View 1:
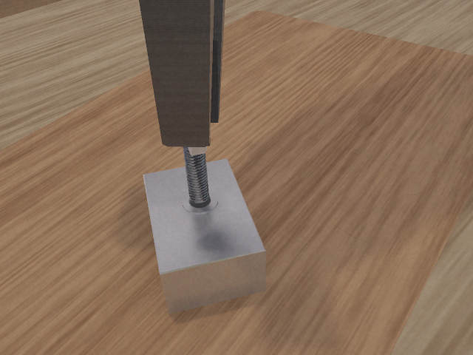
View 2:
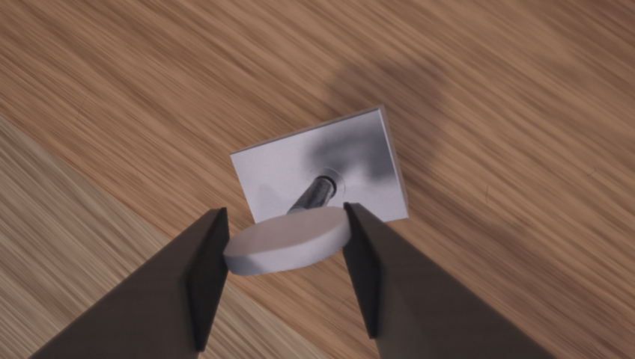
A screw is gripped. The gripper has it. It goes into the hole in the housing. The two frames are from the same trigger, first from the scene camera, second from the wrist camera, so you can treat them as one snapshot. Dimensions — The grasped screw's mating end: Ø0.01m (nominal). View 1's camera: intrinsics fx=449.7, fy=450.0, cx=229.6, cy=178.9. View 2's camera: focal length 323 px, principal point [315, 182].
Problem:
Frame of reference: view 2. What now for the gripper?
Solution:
It's lined up and straight, so guide it straight in.
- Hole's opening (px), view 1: [199, 200]
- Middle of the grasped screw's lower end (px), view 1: [199, 196]
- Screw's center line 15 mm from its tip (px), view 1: [196, 172]
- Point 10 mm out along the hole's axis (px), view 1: [198, 184]
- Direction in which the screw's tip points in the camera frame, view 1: [0.04, 0.77, 0.64]
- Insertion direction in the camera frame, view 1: [0.04, 0.76, 0.64]
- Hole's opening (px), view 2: [324, 187]
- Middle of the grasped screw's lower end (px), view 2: [322, 189]
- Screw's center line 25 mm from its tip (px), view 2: [306, 211]
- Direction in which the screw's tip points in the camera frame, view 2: [0.24, -0.29, 0.93]
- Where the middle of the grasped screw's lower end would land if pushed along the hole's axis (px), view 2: [323, 187]
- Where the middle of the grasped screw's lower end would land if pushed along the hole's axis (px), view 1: [199, 200]

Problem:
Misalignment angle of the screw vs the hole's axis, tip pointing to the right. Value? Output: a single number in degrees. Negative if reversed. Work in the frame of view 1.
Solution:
0

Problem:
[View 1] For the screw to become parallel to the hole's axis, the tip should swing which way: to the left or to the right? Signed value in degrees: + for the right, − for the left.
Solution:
0
